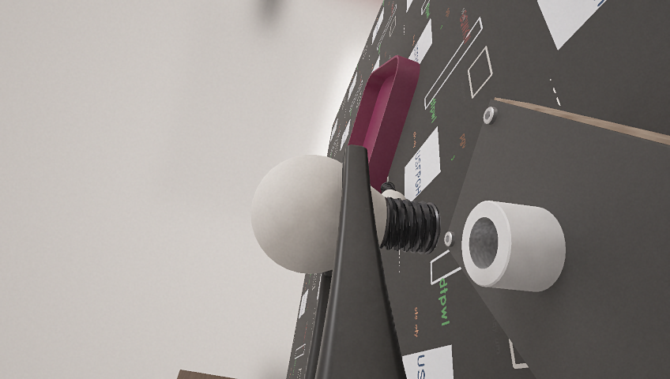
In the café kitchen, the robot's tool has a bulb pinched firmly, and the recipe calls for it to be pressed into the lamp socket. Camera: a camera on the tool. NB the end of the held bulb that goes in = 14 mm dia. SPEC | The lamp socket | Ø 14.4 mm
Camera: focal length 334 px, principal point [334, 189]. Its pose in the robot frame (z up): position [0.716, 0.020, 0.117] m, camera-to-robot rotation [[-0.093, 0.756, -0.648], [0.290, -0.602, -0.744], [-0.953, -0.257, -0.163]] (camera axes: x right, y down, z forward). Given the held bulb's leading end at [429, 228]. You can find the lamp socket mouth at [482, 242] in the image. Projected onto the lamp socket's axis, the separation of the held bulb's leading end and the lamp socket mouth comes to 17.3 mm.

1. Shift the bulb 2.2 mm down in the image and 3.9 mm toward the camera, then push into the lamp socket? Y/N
No. That move goes the wrong way. Move the bulb 2.2 mm down in the image and 3.9 mm away from the camera. Then guide it straight in.
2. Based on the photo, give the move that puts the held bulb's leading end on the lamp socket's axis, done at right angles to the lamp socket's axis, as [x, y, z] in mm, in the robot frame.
[-0.4, -4.4, -0.5]
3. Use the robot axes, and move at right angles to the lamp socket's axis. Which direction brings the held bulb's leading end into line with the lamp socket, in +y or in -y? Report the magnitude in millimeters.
-y, 4.4 mm
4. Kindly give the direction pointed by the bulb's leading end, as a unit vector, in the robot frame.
[-0.07, 0.11, -0.99]
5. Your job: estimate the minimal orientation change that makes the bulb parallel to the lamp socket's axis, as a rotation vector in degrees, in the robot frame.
[1, 0, 0]
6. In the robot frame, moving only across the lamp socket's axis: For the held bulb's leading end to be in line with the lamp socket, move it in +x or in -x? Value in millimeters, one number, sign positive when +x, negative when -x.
-0.4
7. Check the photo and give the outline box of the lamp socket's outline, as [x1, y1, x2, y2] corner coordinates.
[469, 217, 498, 269]
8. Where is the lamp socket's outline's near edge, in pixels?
[498, 244]
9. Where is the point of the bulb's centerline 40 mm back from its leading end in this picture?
[276, 209]
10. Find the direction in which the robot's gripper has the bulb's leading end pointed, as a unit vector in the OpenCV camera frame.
[0.98, 0.14, 0.13]
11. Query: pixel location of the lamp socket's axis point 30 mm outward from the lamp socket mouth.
[378, 230]
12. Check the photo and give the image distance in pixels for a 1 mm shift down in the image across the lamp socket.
3.6
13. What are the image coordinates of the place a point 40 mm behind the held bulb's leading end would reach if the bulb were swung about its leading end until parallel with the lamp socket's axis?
[276, 210]
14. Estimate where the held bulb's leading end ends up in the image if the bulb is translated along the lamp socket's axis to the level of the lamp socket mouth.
[491, 235]
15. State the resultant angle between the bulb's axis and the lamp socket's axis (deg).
1°
